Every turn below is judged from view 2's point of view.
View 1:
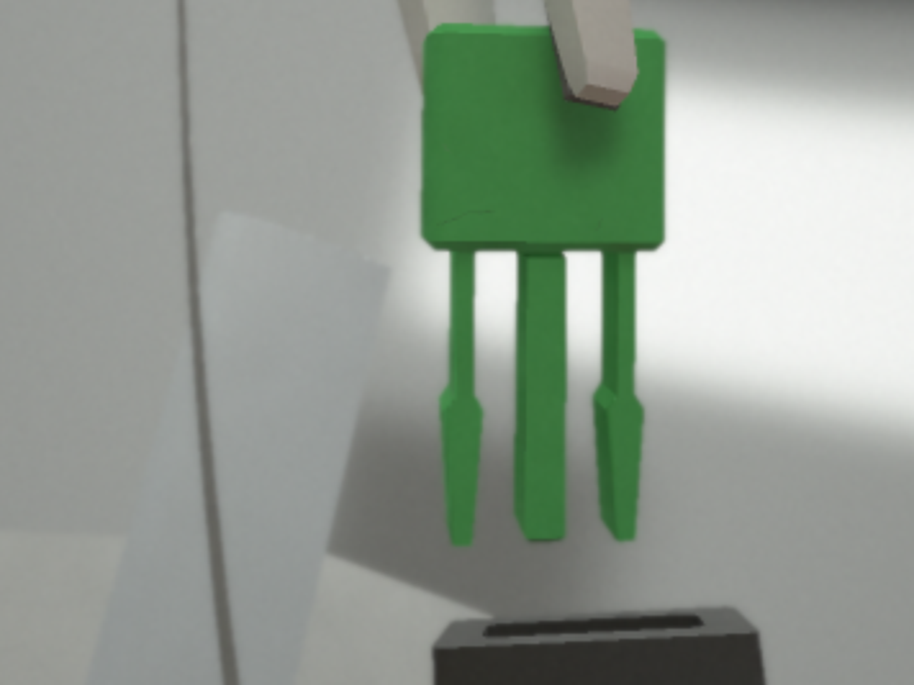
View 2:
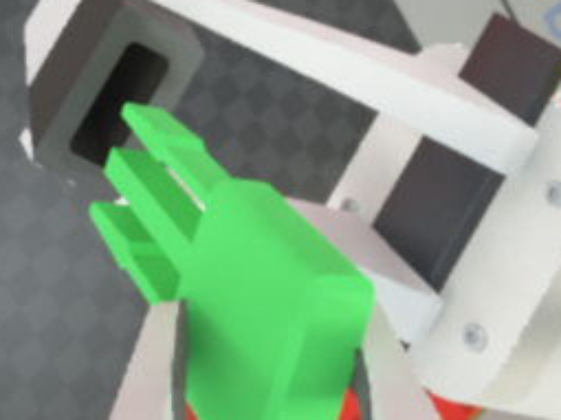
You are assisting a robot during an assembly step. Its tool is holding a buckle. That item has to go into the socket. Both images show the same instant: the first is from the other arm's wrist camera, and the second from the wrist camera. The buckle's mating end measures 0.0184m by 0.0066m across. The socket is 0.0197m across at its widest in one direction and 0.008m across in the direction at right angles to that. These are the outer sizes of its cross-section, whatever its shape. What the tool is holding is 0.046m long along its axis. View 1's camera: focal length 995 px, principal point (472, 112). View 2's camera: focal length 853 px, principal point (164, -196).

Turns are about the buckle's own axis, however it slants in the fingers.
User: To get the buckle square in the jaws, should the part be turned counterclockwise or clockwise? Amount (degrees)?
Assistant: Counterclockwise, 26 degrees
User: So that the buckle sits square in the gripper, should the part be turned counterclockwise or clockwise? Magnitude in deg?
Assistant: Counterclockwise, 26 degrees
